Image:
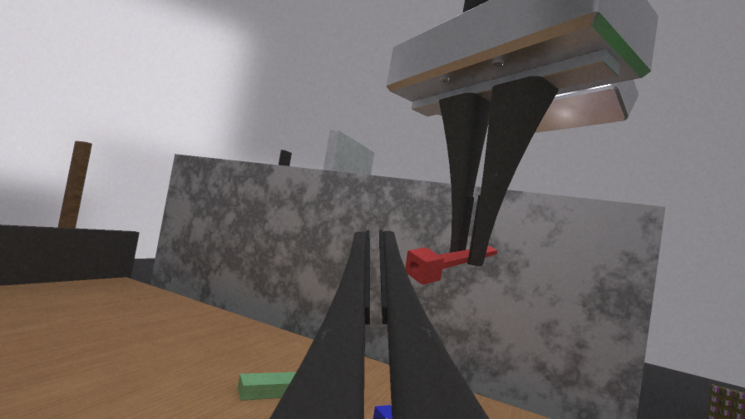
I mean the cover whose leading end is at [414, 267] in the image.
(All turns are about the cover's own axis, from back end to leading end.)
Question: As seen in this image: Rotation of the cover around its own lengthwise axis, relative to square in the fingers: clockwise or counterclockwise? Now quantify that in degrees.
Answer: Clockwise, 15°

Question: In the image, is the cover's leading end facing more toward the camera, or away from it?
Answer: Toward
